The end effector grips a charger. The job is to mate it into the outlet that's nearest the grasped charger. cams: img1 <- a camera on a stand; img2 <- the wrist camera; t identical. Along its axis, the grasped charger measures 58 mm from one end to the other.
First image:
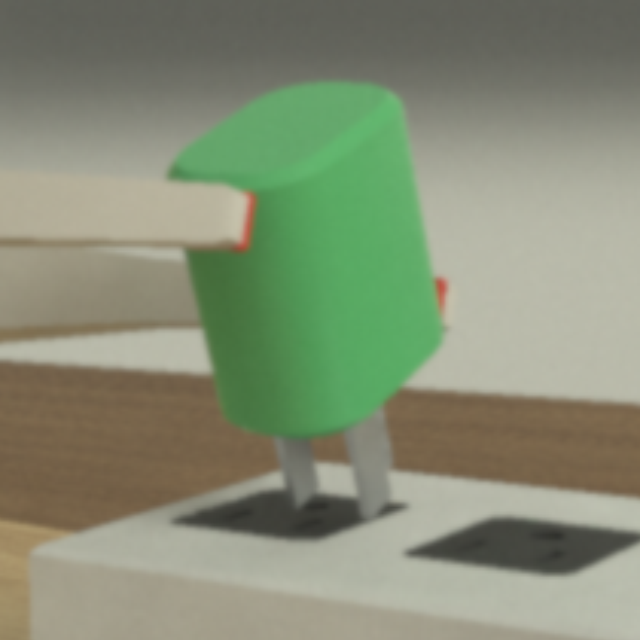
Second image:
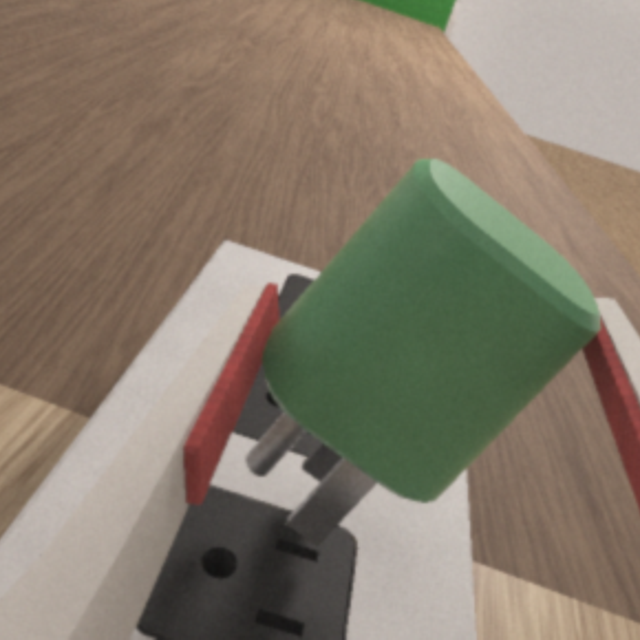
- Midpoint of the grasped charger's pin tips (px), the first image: (358, 486)
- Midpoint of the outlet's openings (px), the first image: (291, 513)
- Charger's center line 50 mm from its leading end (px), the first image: (294, 178)
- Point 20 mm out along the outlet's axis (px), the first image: (289, 383)
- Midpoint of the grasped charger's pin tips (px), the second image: (283, 486)
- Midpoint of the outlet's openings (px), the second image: (256, 574)
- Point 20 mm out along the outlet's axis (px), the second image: (296, 465)
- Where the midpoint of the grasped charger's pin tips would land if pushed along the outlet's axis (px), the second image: (274, 512)
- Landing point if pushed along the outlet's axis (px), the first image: (359, 522)

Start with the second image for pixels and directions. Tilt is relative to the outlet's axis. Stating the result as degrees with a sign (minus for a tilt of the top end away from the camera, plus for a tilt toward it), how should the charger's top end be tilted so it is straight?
+2.1°

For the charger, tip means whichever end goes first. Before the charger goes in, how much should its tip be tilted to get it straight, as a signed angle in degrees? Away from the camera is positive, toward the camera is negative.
+2.1°

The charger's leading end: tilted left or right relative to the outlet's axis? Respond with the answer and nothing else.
Left

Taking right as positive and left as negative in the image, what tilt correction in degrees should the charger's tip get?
19.9°

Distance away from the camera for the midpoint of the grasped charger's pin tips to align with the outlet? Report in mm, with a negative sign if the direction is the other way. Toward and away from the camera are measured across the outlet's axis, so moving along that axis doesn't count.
-12.2

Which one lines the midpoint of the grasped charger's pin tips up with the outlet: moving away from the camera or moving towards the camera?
Towards

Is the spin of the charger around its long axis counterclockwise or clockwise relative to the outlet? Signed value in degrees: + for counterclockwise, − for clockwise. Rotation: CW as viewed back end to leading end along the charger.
-0.1

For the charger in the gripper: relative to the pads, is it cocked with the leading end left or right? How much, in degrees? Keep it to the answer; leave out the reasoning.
Left, 38.1 degrees

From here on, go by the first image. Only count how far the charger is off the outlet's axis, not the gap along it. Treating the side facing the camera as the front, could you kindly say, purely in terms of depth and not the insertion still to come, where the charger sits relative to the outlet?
In front of it
